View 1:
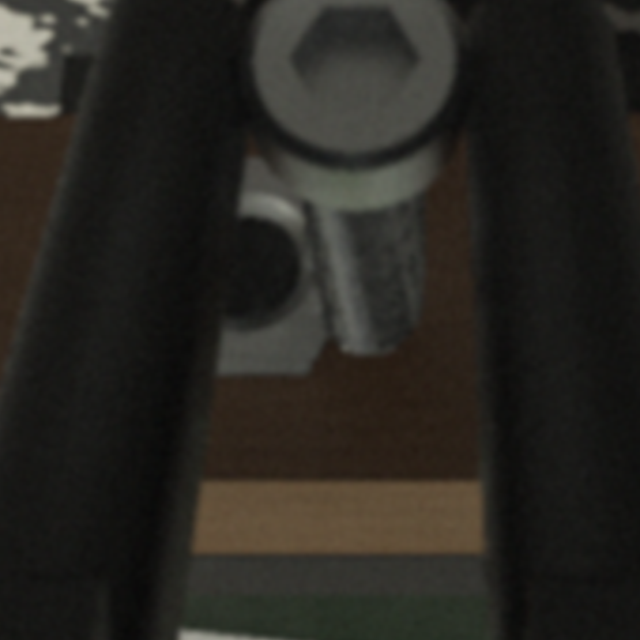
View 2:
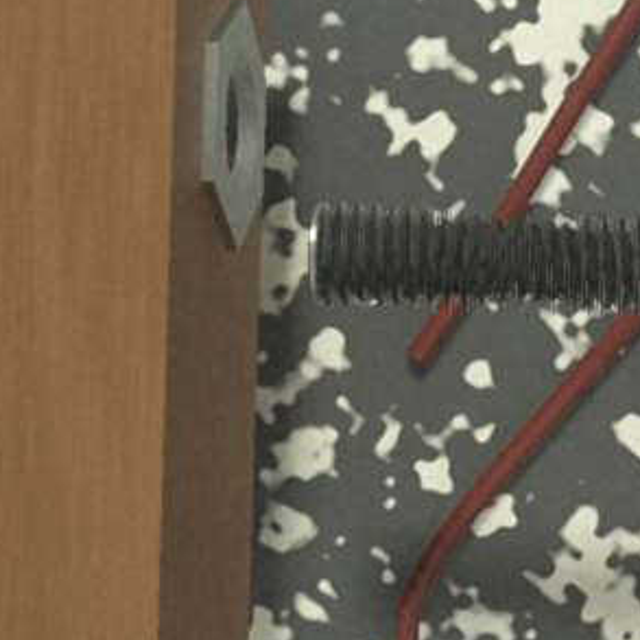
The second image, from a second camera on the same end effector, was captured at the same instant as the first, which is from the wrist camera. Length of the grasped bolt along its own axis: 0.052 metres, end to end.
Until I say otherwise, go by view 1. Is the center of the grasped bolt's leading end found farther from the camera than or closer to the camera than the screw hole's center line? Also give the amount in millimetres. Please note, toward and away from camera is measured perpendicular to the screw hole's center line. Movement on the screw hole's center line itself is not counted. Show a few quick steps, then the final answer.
View 1: tip at x=370, y=302, screw hole at x=246, y=261
View 2: tip at x=316, y=254, screw hole at x=242, y=125
Let g be the gap along the axis, d the offset away from view 1's camera, and s the offset to the right in view 1
s ≈ 11.0 mm
In view 1 it looks -6.5 mm out along the axis: 0.34 g + 0.94 d - 0.09 s = -6.5
In view 2 it looks 6.9 mm out along the axis: 0.98 g + 0.22 d + 0.02 s = 6.9
Solving: g = 8.9 mm, d = -9.1 mm
=> 9.1 mm closer

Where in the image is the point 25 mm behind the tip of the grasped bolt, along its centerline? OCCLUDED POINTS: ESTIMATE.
x=364, y=203

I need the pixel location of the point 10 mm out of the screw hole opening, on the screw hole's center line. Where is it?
x=237, y=225

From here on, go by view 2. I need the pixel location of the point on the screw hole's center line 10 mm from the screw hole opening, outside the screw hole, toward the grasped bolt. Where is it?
x=342, y=128

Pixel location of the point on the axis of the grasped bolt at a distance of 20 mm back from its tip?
x=529, y=261

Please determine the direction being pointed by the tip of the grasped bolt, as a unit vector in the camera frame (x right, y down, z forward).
[-1.00, -0.03, 0.03]

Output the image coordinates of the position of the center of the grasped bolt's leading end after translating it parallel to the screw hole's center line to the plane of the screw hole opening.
x=221, y=251

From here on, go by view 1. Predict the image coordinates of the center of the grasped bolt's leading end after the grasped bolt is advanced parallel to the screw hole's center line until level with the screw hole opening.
x=372, y=332
